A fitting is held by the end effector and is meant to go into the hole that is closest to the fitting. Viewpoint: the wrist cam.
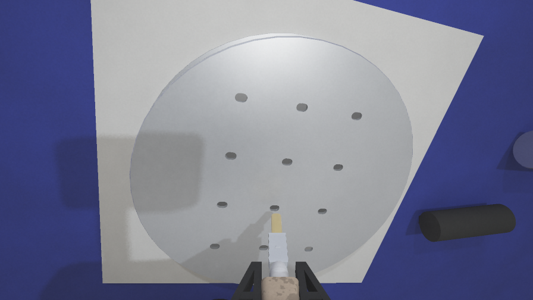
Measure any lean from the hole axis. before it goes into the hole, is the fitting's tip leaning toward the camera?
no
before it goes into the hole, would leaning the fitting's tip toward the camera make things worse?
no
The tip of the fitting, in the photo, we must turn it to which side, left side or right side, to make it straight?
left
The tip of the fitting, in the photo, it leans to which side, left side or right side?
right
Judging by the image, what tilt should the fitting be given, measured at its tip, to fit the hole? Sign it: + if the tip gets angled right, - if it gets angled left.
-9°
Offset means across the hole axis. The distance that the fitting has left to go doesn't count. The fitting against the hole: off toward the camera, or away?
toward the camera
